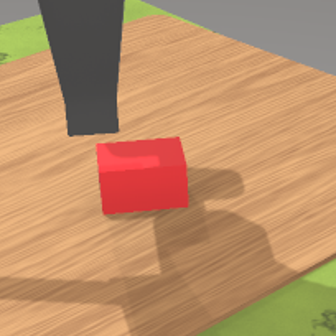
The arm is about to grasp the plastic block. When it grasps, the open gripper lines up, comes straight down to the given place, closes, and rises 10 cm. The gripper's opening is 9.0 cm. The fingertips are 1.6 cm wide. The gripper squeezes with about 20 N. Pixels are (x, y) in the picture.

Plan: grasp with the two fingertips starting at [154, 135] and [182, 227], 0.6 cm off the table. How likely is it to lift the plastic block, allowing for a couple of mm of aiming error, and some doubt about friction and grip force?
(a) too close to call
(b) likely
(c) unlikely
b
